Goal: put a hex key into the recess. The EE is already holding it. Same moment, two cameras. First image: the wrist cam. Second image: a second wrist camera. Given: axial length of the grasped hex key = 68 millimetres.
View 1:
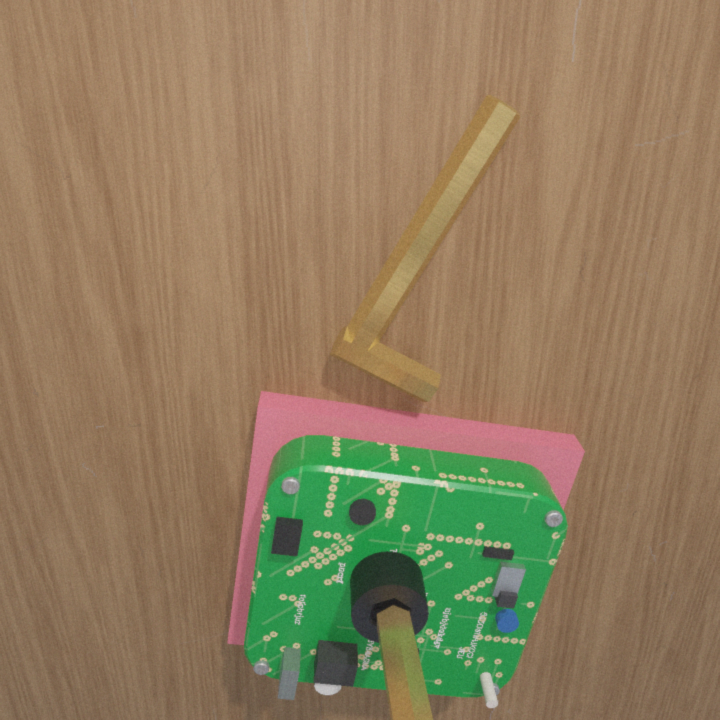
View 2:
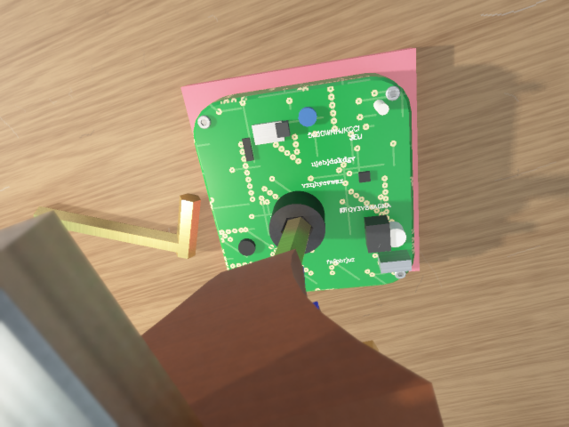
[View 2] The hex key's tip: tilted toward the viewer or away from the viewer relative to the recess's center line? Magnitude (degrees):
Away, 1°
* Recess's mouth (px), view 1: (390, 615)
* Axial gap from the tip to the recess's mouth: 0.5 mm
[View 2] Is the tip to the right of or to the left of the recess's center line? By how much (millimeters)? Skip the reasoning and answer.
Right, 0.4 mm
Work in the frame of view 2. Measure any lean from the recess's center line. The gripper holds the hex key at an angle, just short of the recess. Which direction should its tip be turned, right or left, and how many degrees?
Left, 5 degrees
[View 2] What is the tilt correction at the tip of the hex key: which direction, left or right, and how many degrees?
Left, 5°
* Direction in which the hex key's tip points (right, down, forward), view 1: [-0.08, -0.33, 0.94]
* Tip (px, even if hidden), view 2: (298, 228)
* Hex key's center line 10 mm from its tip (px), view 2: (293, 242)
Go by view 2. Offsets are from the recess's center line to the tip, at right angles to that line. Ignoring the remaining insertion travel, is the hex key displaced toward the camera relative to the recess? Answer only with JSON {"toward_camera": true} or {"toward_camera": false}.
{"toward_camera": true}
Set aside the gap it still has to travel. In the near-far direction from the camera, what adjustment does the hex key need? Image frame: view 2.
Move it farther from the camera.
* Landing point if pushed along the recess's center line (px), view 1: (392, 617)
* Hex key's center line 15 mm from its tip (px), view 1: (402, 668)
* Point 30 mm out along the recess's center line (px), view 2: (291, 284)
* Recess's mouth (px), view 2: (297, 230)
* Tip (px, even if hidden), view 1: (392, 618)
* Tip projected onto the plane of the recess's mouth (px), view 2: (298, 227)
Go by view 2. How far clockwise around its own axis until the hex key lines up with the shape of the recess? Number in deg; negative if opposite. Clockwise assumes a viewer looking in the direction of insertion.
+11
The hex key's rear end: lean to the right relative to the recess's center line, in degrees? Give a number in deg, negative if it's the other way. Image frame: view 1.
+3
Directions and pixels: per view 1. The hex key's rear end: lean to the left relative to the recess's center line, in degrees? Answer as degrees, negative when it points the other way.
-3
